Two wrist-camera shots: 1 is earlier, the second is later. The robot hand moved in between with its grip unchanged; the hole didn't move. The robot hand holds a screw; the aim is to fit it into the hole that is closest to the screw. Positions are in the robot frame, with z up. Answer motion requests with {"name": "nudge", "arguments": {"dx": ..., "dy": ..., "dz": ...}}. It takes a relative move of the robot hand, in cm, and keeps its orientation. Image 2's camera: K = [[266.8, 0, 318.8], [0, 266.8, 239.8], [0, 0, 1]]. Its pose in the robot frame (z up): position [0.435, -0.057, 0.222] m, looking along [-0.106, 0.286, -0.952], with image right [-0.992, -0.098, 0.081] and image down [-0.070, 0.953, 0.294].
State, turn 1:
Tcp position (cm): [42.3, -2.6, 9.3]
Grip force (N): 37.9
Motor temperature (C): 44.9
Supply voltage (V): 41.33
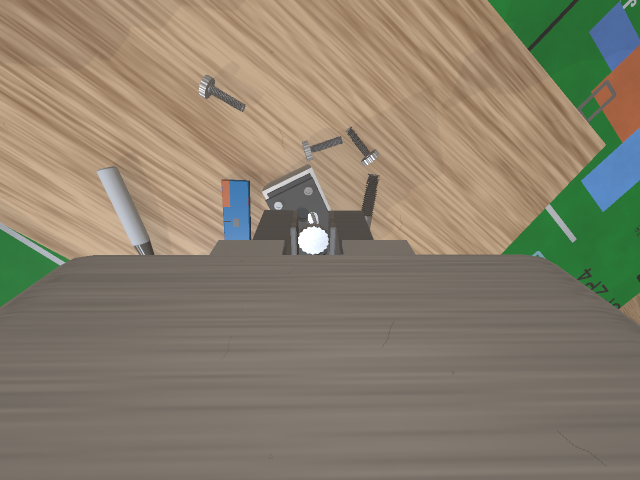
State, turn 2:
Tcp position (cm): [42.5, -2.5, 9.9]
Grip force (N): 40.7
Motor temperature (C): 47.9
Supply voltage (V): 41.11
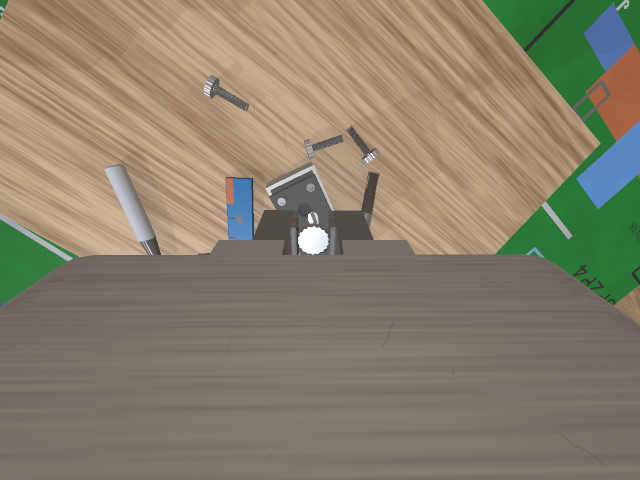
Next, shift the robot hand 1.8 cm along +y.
{"name": "nudge", "arguments": {"dx": 0.0, "dy": 1.8, "dz": 0.0}}
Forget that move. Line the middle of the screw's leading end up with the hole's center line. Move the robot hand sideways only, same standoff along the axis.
{"name": "nudge", "arguments": {"dx": 0.3, "dy": 0.1, "dz": 0.0}}
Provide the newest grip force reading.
40.7 N
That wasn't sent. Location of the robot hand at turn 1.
[42.3, -2.6, 9.3]
